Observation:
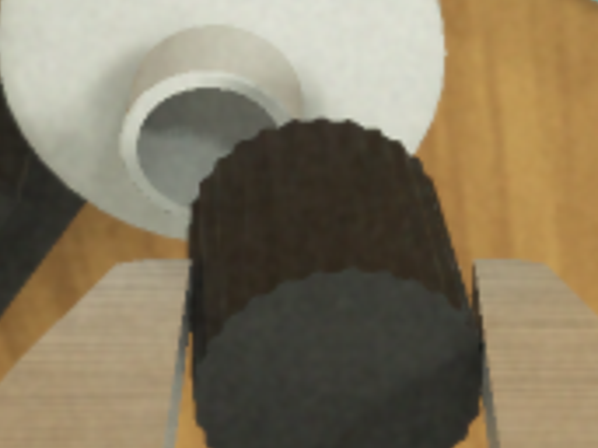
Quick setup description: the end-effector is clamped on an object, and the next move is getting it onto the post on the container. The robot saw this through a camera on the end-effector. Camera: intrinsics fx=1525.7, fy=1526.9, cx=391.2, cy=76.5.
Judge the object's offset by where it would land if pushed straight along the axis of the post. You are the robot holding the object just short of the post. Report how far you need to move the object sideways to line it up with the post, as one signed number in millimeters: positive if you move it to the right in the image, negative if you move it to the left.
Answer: -10.0 mm
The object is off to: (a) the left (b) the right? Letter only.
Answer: b
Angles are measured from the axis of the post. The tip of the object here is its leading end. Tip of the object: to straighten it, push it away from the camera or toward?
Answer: Toward
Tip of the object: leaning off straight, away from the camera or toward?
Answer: Away
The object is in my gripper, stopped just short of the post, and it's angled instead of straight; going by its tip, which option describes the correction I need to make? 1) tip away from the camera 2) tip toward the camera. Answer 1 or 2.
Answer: 2
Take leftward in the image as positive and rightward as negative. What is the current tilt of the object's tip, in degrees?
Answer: 6°
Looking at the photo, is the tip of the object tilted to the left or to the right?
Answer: To the left.
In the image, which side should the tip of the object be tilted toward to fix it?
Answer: Right
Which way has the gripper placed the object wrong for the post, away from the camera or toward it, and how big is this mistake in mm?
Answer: Toward the camera, 1.5 mm.
